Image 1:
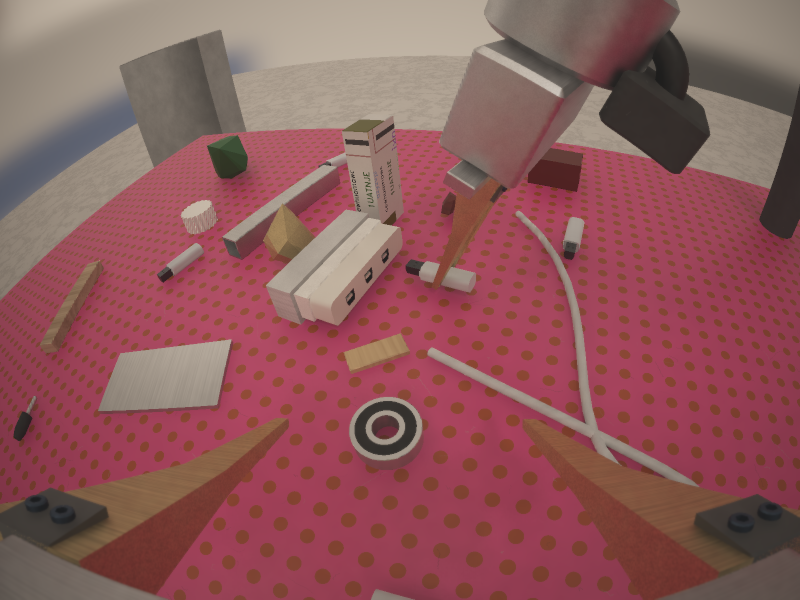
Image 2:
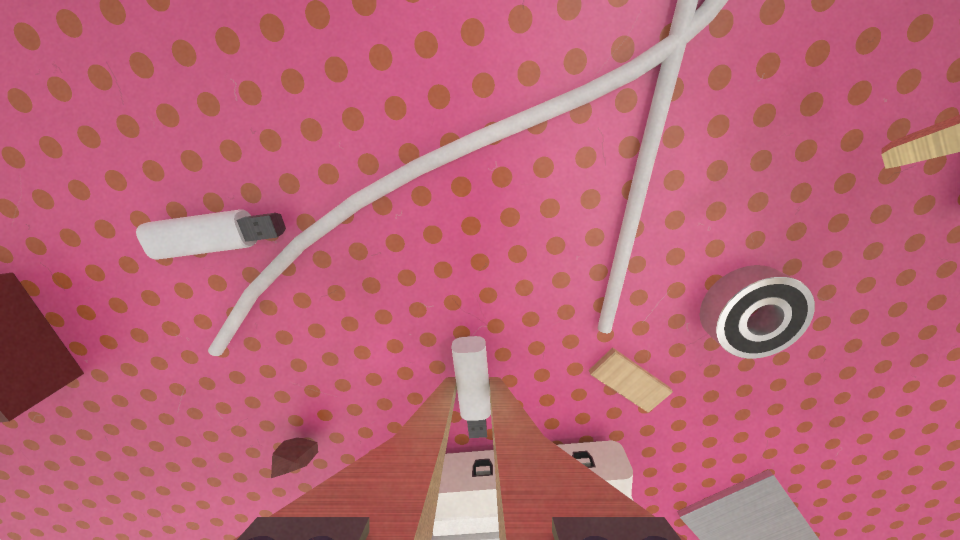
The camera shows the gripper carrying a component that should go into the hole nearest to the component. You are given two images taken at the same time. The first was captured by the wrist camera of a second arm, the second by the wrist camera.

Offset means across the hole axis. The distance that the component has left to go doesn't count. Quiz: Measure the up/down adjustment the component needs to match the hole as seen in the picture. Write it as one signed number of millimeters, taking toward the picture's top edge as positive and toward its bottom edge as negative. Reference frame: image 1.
+3.1 mm

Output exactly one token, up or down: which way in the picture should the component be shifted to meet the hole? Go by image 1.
up

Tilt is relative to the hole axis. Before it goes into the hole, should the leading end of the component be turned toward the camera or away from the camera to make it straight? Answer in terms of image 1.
toward

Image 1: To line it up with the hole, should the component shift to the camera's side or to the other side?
the camera's side

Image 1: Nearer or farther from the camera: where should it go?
nearer
